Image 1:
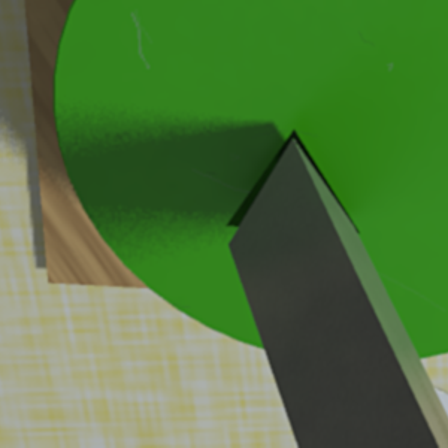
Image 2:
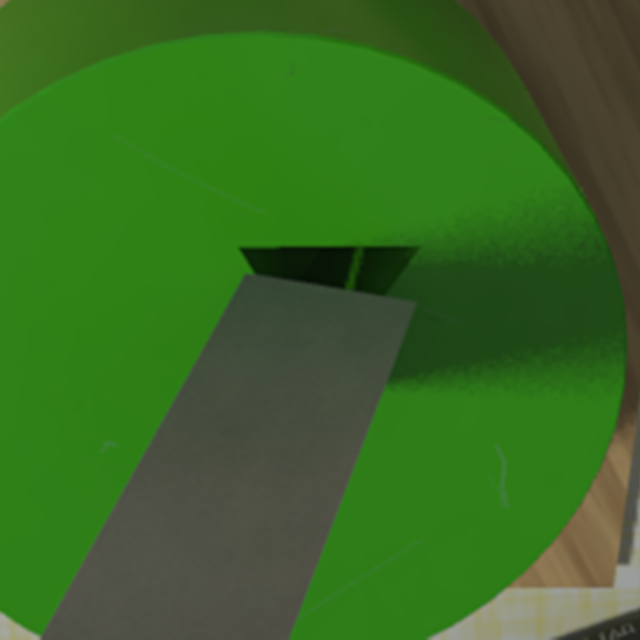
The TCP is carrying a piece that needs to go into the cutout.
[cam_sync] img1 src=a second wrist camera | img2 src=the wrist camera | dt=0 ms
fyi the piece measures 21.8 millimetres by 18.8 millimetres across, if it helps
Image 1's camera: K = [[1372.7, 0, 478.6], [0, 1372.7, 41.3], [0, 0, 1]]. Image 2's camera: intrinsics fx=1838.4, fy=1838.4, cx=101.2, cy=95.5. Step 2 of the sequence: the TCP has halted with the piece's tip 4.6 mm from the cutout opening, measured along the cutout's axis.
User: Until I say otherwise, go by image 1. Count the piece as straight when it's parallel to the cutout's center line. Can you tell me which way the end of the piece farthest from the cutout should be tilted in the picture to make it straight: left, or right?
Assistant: Left

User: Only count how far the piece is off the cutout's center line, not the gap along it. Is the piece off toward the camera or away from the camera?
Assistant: toward the camera

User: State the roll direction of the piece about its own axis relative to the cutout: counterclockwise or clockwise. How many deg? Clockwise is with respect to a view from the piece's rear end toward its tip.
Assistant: 0°

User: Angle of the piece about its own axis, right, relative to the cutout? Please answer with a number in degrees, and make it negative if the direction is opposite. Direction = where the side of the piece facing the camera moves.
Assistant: 0
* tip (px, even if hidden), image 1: [290, 200]
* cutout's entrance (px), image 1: [293, 196]
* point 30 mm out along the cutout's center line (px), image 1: [270, 303]
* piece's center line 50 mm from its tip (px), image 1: [373, 388]
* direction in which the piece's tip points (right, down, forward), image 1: [-0.34, -0.42, 0.84]
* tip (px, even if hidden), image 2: [329, 326]
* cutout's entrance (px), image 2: [326, 292]
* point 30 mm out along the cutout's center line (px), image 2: [358, 424]
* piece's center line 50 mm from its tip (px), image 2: [220, 566]
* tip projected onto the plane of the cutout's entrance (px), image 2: [325, 308]
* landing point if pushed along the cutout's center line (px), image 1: [294, 185]

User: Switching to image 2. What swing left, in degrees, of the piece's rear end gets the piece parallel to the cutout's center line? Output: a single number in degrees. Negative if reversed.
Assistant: -19
